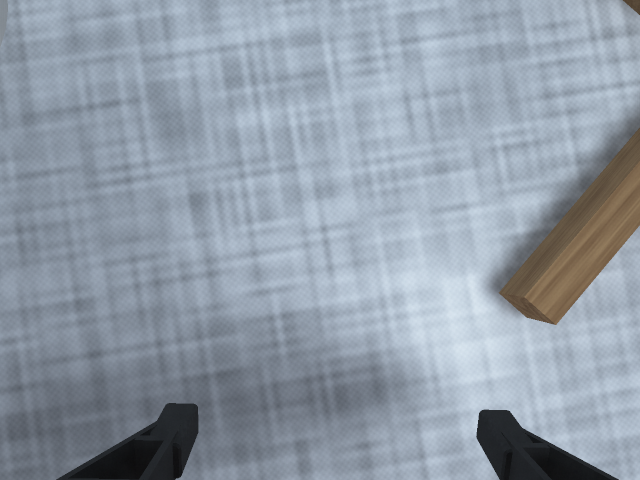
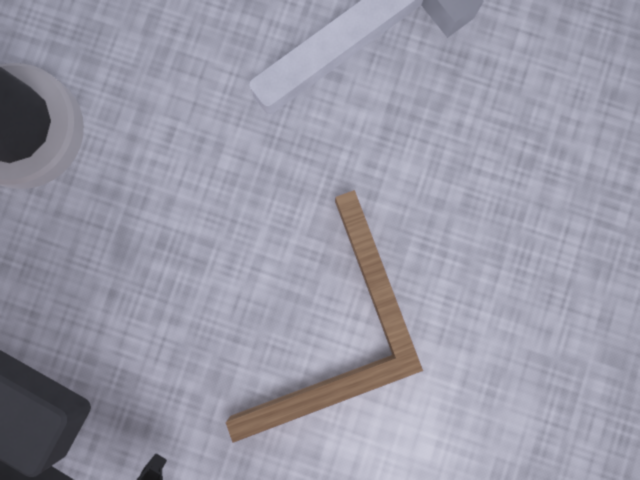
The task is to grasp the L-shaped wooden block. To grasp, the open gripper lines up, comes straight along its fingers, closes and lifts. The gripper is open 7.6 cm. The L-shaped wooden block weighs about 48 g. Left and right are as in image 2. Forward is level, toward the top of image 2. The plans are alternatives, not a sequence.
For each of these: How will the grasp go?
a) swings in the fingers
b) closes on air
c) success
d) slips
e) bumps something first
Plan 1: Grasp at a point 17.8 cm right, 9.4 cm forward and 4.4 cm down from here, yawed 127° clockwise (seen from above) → c
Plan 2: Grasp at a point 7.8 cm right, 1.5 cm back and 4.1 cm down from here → d
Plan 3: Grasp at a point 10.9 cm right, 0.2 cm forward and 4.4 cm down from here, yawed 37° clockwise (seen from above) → c
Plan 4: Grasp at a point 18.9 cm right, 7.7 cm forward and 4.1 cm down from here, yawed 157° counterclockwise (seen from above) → e
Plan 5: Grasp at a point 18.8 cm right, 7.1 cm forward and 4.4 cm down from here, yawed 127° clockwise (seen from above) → c
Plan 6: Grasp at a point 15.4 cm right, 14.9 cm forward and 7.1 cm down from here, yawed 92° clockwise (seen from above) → e
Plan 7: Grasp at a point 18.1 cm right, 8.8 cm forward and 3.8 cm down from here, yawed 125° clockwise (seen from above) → c
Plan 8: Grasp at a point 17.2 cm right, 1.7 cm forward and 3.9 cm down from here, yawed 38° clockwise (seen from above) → c
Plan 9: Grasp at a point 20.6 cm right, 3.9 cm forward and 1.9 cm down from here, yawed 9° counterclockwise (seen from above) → b
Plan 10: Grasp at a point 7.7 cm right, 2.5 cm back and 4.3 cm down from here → b
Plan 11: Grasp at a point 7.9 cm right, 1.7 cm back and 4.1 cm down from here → d
